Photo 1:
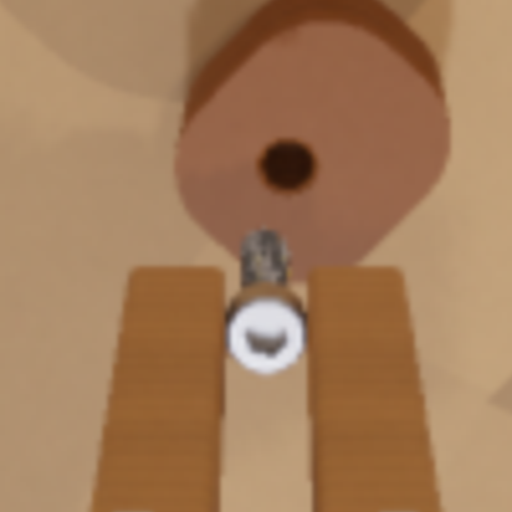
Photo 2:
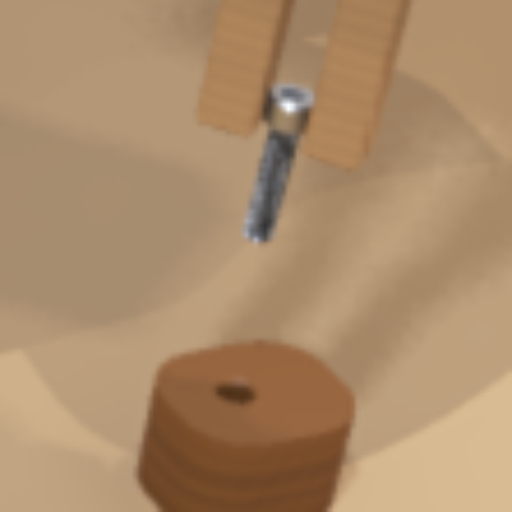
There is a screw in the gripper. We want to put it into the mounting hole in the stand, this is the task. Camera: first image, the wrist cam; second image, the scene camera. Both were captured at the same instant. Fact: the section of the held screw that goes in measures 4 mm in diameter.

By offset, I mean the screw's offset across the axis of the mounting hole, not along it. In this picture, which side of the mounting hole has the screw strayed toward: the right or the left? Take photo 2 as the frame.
It has strayed toward the left.
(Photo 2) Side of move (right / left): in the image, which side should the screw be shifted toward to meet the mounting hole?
Right
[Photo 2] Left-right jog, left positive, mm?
-1.6 mm
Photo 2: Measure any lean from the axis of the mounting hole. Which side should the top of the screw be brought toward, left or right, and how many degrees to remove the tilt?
Left, 2°
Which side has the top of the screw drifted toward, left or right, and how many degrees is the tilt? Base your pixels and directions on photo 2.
Right, 2°
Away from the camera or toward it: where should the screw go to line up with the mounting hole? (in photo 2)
Toward it
